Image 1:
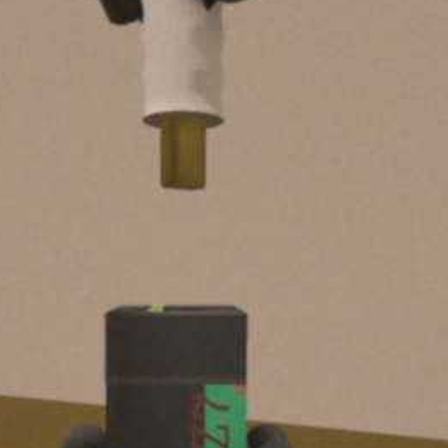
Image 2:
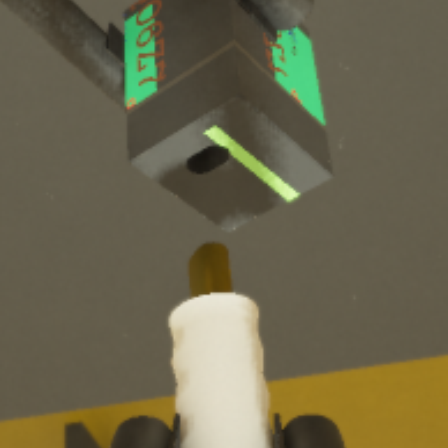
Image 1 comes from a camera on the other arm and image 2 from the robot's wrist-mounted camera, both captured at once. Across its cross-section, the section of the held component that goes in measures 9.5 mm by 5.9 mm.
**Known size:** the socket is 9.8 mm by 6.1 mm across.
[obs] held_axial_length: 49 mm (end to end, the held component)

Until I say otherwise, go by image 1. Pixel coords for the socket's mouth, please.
(183, 309)
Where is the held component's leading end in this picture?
(183, 187)
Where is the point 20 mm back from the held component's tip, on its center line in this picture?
(183, 84)
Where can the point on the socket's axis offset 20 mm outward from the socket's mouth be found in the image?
(183, 211)
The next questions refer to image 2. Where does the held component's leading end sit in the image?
(207, 255)
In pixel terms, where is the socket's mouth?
(208, 159)
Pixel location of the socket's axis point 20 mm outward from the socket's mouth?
(214, 242)
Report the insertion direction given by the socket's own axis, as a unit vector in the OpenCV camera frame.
[-0.07, -0.86, 0.51]
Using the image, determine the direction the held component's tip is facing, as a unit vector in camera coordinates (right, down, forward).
[-0.09, -0.87, 0.49]
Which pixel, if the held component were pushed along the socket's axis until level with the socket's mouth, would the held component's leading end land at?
(199, 152)
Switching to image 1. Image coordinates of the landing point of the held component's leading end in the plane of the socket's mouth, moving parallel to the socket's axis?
(183, 310)
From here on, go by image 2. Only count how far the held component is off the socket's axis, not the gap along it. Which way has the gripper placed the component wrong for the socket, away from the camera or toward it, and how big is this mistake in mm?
Toward the camera, 2.3 mm.
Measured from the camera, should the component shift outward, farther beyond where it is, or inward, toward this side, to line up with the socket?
Outward
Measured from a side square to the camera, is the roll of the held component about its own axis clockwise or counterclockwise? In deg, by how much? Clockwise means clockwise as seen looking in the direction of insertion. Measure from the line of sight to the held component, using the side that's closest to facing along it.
clockwise, 28.0°
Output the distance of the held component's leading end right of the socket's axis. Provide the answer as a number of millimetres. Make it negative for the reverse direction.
-1.6
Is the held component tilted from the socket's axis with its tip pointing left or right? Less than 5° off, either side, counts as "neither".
neither
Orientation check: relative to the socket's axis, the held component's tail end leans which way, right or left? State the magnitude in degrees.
right, 1.0°
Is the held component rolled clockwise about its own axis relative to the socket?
no
